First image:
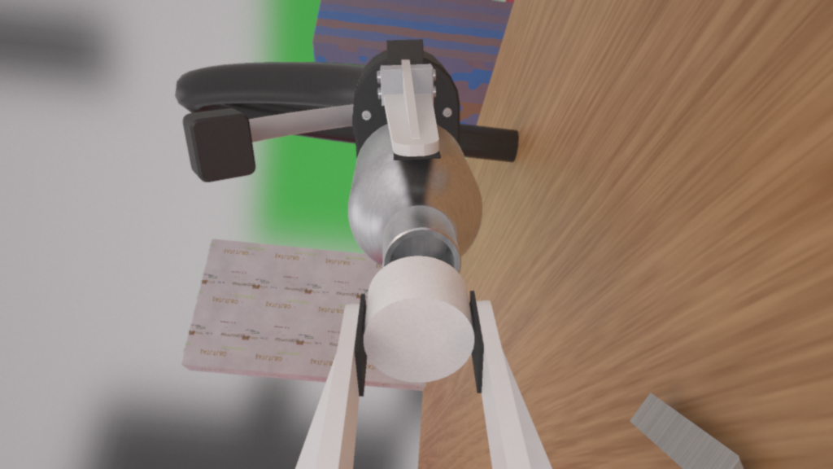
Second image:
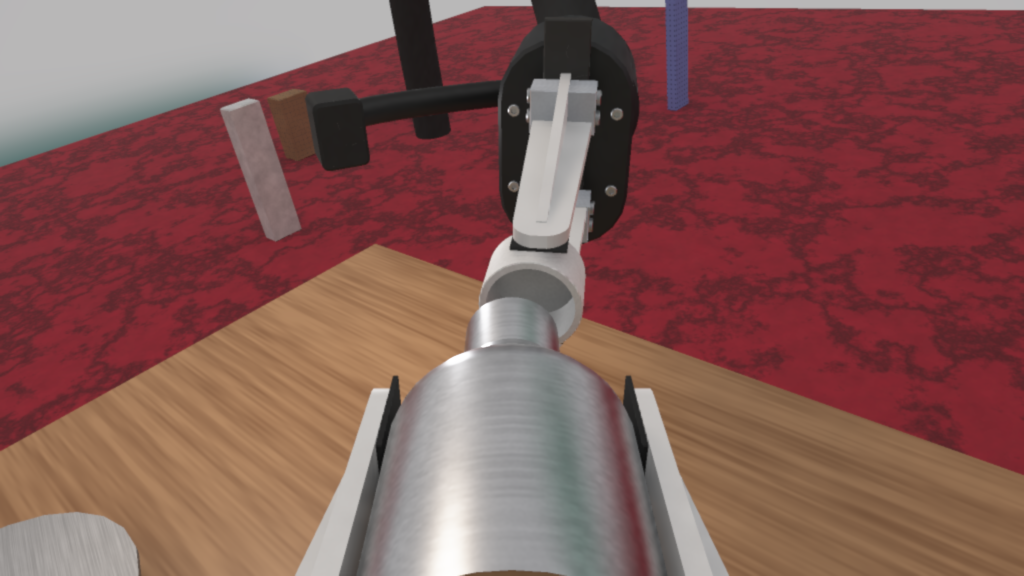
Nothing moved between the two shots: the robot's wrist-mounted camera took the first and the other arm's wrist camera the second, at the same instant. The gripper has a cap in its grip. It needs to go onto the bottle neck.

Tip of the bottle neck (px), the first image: [422, 264]
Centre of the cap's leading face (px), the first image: [417, 297]
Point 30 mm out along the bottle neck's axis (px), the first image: [428, 317]
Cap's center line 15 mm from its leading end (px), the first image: [418, 331]
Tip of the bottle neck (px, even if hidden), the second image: [511, 336]
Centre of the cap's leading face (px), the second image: [530, 308]
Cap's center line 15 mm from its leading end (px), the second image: [535, 280]
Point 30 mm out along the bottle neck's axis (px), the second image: [511, 281]
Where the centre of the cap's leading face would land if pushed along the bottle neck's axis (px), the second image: [531, 329]
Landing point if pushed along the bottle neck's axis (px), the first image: [416, 279]

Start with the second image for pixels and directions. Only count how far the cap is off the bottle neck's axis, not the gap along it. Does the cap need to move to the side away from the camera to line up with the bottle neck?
Yes

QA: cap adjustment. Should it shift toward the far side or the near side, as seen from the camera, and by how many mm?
Far side, 1.9 mm

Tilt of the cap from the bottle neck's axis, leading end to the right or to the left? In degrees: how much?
Left, 7 deg

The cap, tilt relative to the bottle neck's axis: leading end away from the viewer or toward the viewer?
Away

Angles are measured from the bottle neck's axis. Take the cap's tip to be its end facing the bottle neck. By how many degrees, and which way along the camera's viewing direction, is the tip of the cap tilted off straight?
2° away from the camera

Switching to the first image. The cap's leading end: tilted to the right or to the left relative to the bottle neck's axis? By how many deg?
Right, 2 deg

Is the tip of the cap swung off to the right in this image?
Yes.
